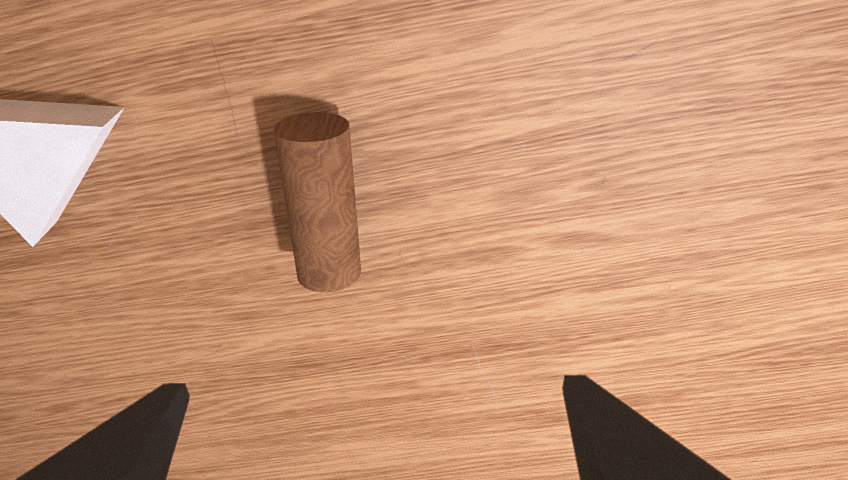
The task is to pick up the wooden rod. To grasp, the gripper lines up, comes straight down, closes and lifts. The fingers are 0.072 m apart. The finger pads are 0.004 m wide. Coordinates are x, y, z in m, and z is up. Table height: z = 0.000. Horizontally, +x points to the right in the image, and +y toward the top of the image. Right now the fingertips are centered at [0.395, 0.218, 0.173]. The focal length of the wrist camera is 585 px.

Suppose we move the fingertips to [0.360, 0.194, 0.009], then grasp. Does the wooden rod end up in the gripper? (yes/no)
yes
